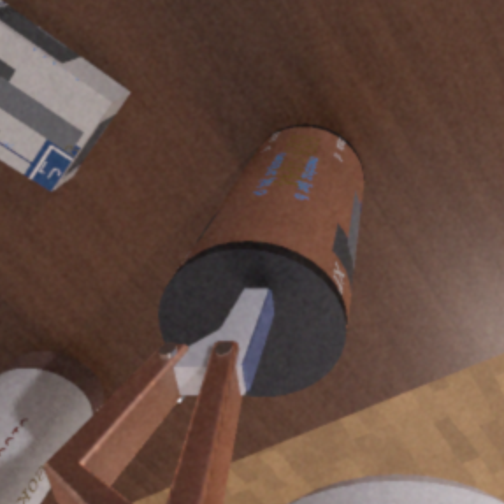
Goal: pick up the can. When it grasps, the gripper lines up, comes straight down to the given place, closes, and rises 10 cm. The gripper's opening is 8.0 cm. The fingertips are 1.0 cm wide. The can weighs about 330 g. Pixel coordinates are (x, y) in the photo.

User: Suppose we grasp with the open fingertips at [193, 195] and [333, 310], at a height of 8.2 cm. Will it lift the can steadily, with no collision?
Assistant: Yes
